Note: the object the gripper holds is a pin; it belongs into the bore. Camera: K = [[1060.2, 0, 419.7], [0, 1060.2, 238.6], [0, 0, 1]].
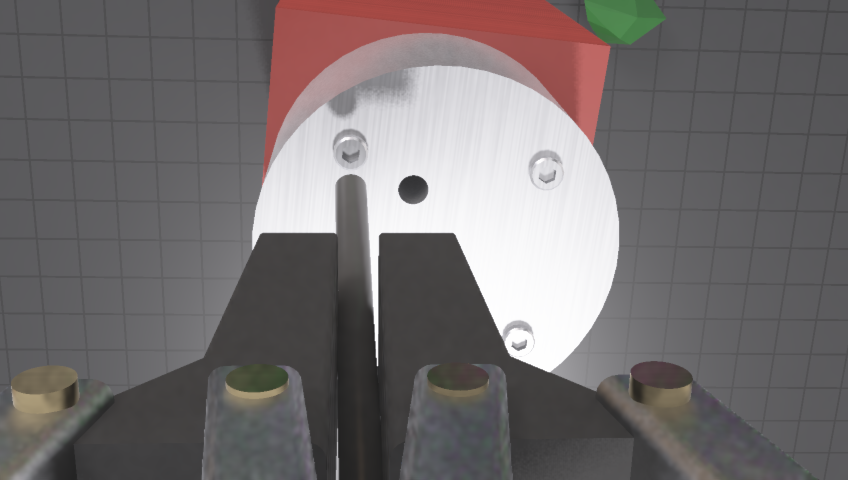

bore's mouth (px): (413, 189)
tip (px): (350, 187)
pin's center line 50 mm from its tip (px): (360, 464)
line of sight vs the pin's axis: 32 deg
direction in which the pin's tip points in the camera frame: [-0.07, -0.57, 0.82]
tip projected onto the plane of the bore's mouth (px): (351, 163)
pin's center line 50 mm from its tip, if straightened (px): (347, 346)

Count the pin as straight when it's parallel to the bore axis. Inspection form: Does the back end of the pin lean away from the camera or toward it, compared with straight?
The back end leans 15° away from the camera.

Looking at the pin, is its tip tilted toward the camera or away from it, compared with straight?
toward

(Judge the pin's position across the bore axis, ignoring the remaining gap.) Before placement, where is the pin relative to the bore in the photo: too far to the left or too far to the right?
It's too far to the left.

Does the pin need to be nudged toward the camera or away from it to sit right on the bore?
Away from it

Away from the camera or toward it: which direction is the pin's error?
Toward the camera.
